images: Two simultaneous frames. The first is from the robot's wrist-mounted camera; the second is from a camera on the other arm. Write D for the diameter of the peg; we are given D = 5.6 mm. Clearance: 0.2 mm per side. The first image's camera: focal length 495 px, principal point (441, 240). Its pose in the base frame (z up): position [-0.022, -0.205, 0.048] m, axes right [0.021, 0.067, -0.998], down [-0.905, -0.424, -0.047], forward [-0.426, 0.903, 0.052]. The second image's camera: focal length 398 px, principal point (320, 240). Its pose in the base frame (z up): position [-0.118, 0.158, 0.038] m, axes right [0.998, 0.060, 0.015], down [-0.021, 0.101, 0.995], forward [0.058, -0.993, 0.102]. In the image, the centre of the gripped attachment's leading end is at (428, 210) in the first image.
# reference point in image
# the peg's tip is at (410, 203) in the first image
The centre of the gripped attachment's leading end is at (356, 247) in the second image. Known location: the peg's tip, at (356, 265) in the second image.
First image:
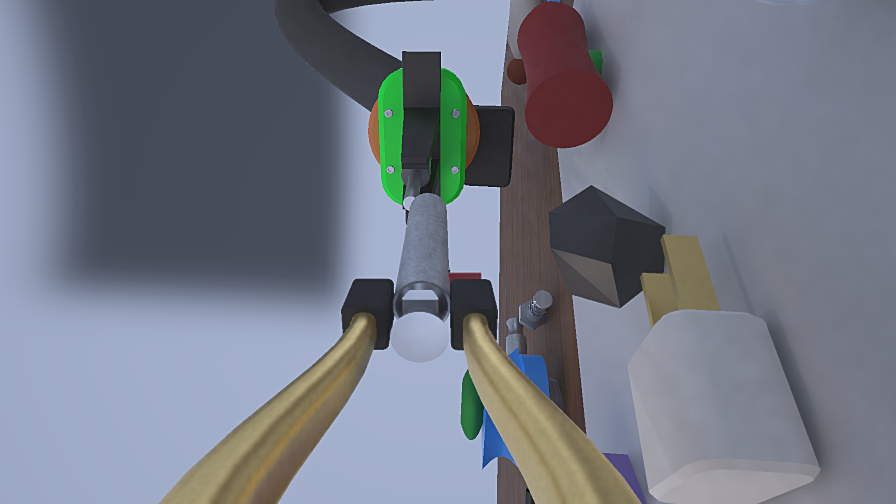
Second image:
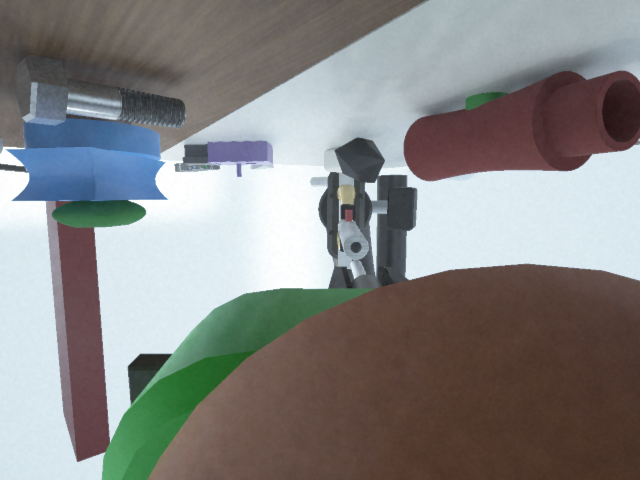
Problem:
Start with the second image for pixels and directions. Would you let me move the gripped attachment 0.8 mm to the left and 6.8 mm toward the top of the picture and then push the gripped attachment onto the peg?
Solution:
No. That move goes the wrong way. Move the gripped attachment 0.8 mm to the left and 6.8 mm toward the bottom of the picture. Then slide it straight on.
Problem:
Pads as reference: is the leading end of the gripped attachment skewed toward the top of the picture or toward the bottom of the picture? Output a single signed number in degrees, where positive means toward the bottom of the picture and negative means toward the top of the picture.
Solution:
0
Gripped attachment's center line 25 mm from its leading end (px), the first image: (426, 236)
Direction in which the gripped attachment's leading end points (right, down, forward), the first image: [0.00, -0.37, 0.93]
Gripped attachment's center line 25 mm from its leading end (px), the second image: (352, 239)
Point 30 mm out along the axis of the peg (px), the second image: (351, 252)
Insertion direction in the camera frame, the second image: [0.00, 0.17, -0.99]
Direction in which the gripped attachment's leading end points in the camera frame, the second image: [0.00, 0.17, -0.99]
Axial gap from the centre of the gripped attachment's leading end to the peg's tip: 11.0 mm
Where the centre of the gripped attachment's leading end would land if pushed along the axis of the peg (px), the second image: (358, 251)
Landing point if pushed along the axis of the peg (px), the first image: (428, 201)
